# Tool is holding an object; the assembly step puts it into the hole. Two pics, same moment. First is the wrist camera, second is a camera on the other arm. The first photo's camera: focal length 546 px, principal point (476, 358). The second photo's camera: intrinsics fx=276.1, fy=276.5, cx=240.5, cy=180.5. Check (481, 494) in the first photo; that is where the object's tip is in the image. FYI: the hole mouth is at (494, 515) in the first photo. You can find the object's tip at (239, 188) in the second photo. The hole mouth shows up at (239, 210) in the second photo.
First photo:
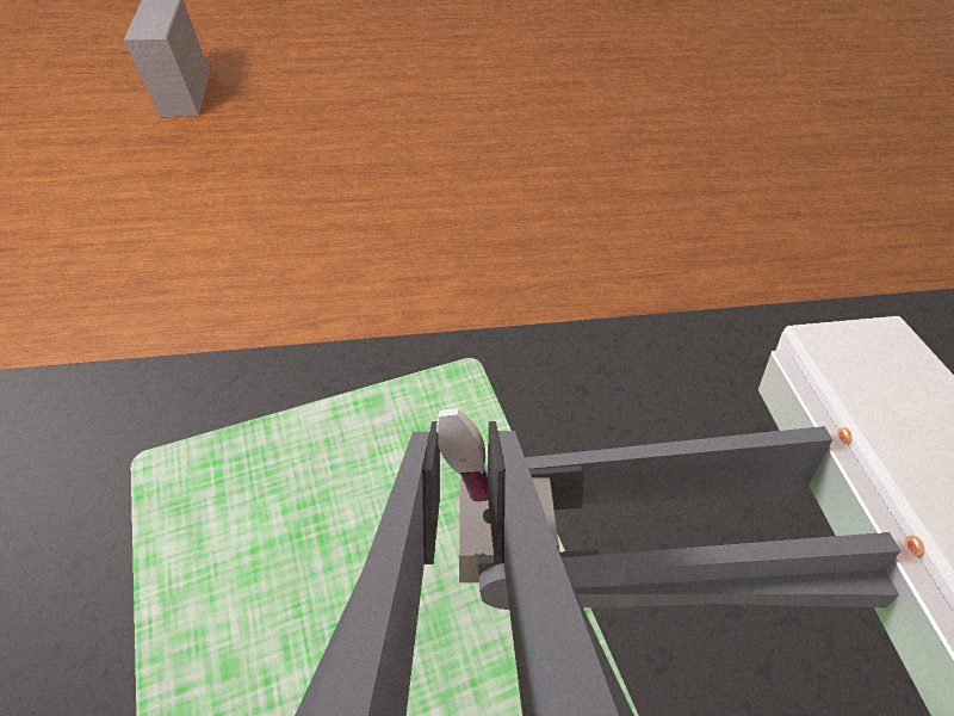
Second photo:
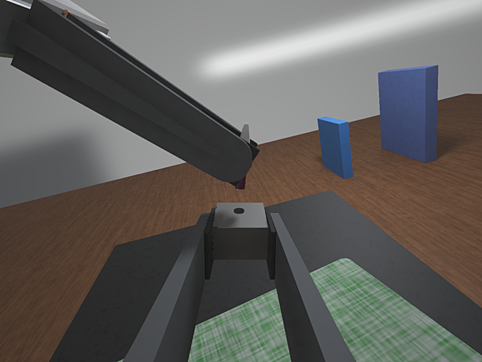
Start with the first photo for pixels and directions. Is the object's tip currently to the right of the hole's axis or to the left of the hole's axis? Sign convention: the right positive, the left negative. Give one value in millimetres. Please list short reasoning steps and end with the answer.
Leading end at (481, 494), hole at (494, 515)
Gap along the axis ≈ 9.9 mm
Pushed straight in, it lands at (481, 514)
Its miss has a component of 13.9 px to the left
Scale that way ≈ 3.58 px/mm
Offset = 13.9 / 3.58 = 3.9 mm
Answer: -3.9

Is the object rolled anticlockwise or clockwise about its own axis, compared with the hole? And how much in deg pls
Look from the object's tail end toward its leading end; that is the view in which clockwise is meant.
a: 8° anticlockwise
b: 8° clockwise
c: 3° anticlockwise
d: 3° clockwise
b

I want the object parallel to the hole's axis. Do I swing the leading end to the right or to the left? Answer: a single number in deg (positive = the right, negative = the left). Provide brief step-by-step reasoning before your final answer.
Leading end at (481, 494)
30 mm back along its center line: (449, 415)
If it were straight, that would be at (484, 421)
The difference has a component of 35.9 px to the left
At about 4.3 px/mm, that's 35.9 / 4.3 = 8.3 mm
Its tail end leans asin(8.3 / 30) = 16° that way, so its leading end points to the right
Answer: -16

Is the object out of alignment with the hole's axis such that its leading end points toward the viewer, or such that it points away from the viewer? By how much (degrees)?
toward, 5°
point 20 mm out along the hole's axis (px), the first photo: (497, 473)
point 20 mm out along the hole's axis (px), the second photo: (239, 171)
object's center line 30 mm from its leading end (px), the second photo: (246, 126)
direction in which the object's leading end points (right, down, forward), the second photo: [-0.11, 0.99, 0.05]
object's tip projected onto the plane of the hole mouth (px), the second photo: (239, 207)
